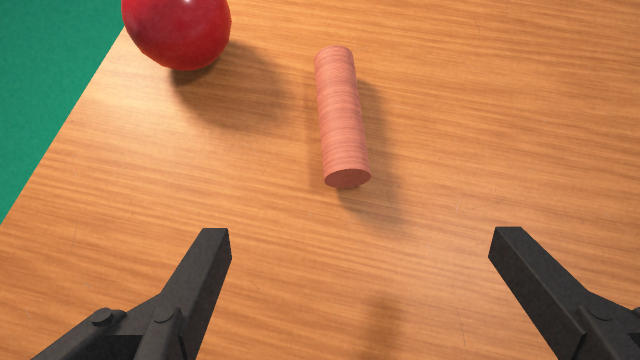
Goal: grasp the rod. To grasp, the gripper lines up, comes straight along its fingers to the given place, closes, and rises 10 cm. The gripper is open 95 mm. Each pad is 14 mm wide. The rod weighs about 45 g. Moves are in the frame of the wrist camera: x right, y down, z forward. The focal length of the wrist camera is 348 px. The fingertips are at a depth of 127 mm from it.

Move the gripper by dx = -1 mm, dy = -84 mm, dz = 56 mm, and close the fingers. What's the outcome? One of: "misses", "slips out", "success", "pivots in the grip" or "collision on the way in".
misses

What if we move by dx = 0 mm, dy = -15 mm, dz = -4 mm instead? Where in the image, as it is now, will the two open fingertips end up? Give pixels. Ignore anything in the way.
(226, 204) and (497, 202)

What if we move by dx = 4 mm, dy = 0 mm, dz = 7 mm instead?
(243, 241) and (492, 239)
